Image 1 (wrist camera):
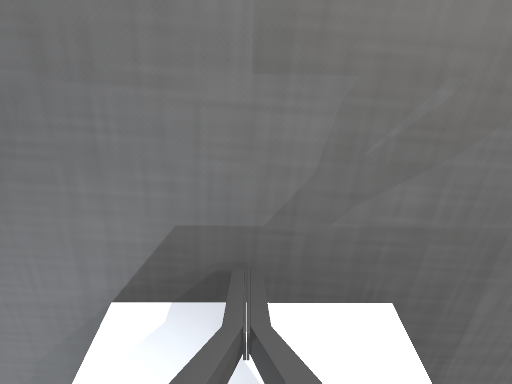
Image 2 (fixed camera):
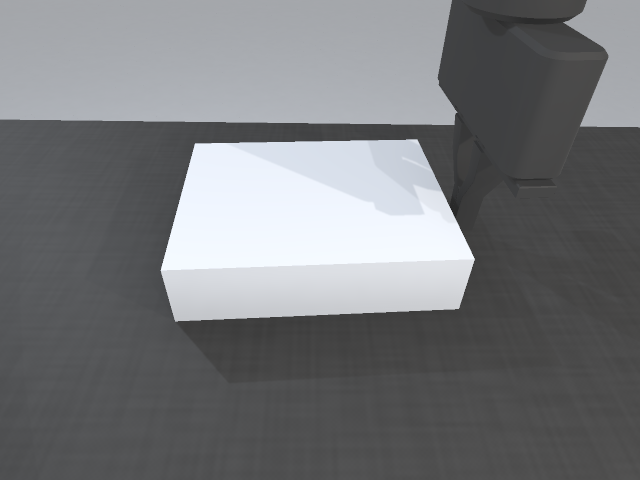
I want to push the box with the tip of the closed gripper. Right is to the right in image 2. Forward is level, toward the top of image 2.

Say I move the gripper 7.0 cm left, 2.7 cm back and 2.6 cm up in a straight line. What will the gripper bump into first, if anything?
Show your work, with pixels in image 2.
Path of the gripper's tip: [459, 225] to [349, 215]
Height above the table: 0.7 cm to 3.3 cm
After 1.3 cm, a finger hits the box at [437, 182].
Answer: The box
